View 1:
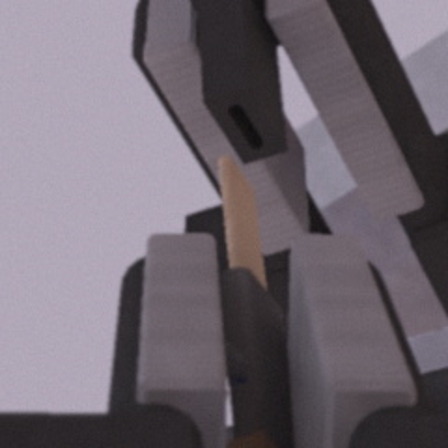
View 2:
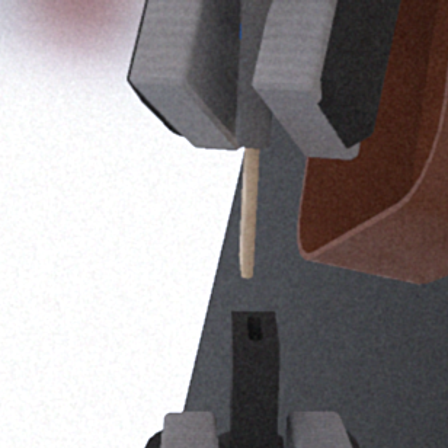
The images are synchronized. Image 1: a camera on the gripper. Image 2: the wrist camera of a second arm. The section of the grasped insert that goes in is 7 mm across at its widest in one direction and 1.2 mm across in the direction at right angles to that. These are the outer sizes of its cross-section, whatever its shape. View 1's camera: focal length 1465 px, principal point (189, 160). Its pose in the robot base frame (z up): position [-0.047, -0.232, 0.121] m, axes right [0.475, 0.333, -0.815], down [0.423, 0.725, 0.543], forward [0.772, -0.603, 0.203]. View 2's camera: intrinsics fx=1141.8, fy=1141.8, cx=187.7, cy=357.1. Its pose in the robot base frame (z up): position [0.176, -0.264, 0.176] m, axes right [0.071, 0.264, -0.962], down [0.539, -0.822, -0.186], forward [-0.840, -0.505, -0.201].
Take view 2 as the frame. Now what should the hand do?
Shift the grasped insert 0.11 cm to the right and 0.11 cm toward the viewer. Then guide it straight in.

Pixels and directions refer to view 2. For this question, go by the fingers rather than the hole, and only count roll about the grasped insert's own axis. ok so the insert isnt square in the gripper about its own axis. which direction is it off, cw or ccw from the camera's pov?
ccw

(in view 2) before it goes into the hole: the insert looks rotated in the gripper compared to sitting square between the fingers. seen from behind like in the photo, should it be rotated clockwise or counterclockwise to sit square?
clockwise

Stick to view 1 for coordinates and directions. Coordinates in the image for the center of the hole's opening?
(246, 127)

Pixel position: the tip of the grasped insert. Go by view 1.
(236, 174)

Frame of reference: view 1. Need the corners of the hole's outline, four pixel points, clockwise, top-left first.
(225, 107), (239, 103), (266, 146), (252, 150)

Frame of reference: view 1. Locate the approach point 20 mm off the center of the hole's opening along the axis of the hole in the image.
(258, 287)

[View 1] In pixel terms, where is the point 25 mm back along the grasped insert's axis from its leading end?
(262, 395)

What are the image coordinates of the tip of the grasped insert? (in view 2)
(245, 267)

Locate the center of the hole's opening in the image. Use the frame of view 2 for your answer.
(254, 328)

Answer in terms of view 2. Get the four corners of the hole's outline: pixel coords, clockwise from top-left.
(246, 316), (260, 316), (263, 340), (248, 340)

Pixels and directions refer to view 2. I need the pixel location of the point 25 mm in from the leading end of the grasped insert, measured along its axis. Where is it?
(257, 31)

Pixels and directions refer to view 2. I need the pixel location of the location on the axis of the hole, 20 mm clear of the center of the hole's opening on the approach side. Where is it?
(258, 148)

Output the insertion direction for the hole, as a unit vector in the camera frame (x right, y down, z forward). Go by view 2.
[0.00, 0.92, 0.39]

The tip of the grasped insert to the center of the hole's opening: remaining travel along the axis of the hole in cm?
0.67 cm

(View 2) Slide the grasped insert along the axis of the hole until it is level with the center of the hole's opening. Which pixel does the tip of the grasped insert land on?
(244, 324)

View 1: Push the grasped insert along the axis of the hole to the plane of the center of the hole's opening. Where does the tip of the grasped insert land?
(232, 123)
